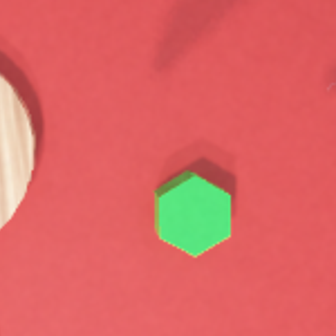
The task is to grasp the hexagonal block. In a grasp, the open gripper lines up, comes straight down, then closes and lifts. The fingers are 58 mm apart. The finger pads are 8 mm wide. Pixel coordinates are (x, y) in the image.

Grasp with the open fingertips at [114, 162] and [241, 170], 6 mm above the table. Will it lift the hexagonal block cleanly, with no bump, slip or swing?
No.
